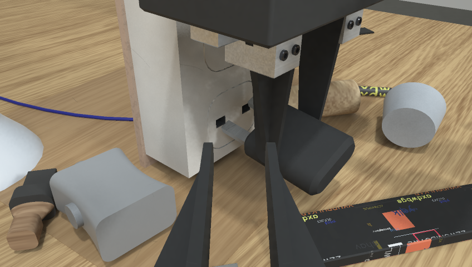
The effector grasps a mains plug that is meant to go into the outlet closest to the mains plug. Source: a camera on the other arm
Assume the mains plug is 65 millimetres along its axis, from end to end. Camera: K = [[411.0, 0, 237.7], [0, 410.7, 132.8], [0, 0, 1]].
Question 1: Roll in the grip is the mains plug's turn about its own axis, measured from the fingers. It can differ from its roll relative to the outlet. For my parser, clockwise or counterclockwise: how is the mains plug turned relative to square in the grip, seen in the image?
counterclockwise
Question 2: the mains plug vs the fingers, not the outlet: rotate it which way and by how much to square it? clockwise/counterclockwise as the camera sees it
clockwise, 23°
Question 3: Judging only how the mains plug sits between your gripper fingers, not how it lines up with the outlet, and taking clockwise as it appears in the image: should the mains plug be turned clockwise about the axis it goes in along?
Yes
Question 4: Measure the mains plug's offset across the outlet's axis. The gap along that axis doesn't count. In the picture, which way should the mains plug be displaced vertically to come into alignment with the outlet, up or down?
Down
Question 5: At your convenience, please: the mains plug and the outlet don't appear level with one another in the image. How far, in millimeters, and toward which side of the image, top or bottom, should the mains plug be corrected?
Toward the bottom, 1.9 mm
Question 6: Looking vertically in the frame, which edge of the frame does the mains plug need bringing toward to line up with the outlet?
The bottom edge
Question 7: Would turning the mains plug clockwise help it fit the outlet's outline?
Yes.
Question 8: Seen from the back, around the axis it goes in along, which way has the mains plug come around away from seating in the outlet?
Counterclockwise
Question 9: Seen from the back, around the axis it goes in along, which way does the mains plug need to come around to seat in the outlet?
Clockwise
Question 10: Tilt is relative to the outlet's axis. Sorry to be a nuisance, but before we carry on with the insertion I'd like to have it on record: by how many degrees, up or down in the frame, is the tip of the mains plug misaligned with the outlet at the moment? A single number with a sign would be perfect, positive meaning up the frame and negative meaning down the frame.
+7°
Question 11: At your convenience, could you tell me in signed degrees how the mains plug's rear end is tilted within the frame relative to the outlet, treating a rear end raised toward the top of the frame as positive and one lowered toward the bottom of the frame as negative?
-7°
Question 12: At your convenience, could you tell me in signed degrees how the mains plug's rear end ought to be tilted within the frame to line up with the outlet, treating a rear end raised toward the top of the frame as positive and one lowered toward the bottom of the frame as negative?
+7°
